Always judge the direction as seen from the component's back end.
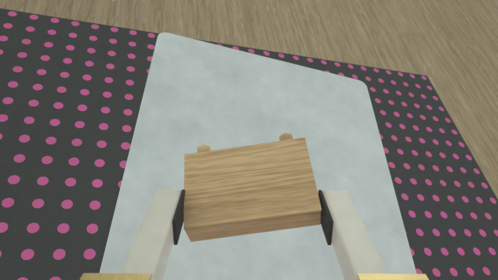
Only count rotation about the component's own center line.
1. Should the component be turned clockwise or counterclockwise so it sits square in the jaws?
clockwise
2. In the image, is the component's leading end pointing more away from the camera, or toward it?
away
